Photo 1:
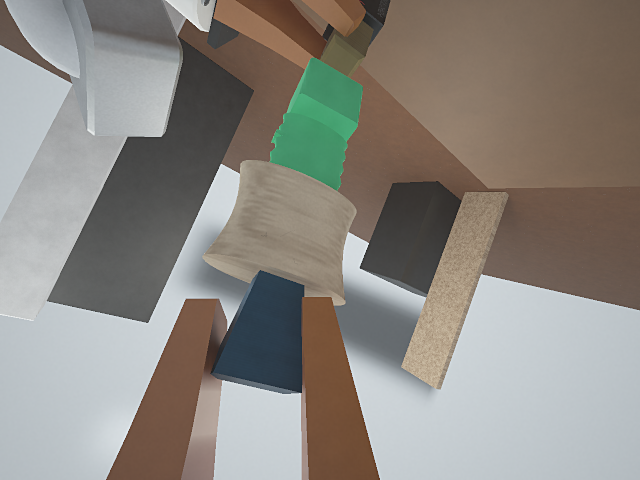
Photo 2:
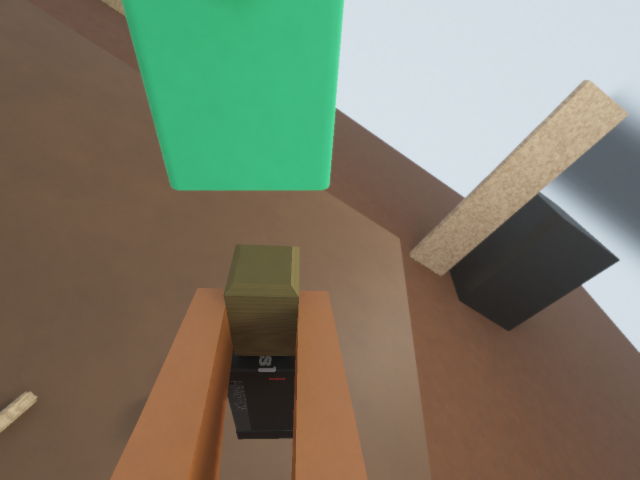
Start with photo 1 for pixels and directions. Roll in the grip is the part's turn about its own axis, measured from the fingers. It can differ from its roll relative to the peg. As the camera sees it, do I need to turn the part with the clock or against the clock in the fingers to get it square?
against
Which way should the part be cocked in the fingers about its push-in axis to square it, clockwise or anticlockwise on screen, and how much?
anticlockwise, 21°
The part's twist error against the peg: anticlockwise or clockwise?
The twist error is anticlockwise.
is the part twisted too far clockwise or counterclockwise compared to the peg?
counterclockwise
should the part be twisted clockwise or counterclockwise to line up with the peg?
clockwise
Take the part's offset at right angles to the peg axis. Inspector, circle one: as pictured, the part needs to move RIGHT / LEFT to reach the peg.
Right
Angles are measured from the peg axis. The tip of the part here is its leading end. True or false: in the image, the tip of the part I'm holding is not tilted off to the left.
False
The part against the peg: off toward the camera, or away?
toward the camera
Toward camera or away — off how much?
0.8 mm toward the camera.
